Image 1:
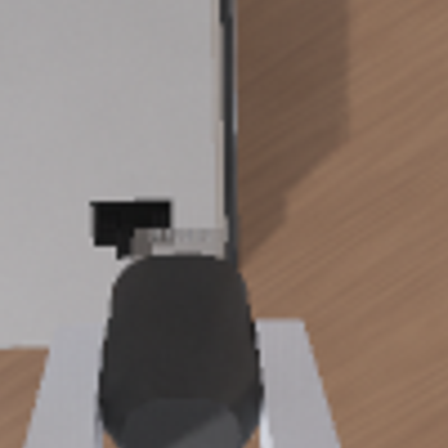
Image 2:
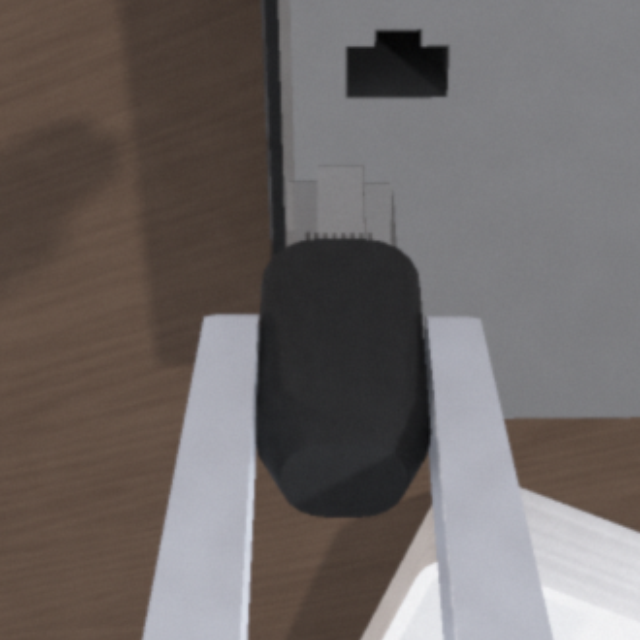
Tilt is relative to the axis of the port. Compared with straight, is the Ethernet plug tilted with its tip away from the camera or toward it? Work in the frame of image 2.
It's tilted with its tip away from the camera.

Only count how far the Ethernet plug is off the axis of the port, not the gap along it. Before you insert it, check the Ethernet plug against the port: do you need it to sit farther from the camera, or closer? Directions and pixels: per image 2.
Closer

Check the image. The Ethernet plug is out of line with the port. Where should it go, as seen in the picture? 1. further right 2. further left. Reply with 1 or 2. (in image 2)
1

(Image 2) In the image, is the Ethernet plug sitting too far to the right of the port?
No
